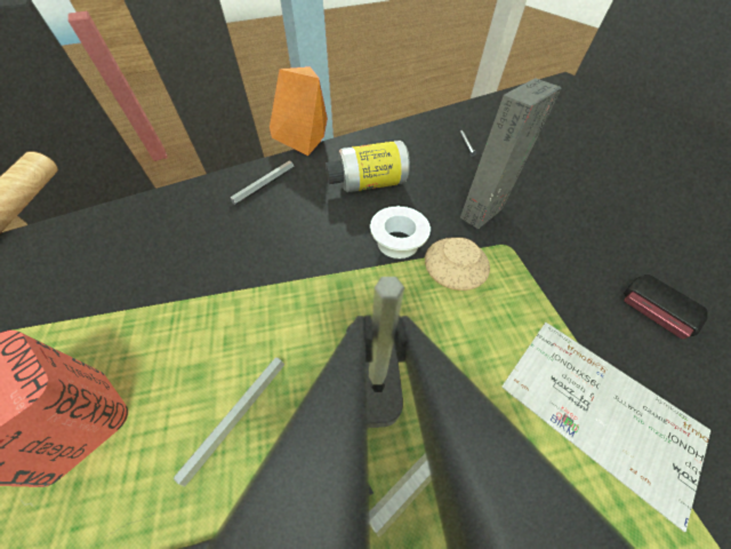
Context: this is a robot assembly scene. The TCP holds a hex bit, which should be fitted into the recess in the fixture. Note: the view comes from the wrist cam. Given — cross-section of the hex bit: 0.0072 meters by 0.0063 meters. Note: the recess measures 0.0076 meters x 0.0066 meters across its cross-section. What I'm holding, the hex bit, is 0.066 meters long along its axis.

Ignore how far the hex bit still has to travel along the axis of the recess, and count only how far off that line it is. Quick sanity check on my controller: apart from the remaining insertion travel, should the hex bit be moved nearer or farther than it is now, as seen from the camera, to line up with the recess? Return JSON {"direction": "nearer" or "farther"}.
{"direction": "farther"}
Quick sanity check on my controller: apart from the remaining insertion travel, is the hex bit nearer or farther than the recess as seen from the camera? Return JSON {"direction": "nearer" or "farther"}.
{"direction": "nearer"}
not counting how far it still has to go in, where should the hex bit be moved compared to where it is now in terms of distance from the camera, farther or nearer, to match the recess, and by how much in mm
farther, 6 mm
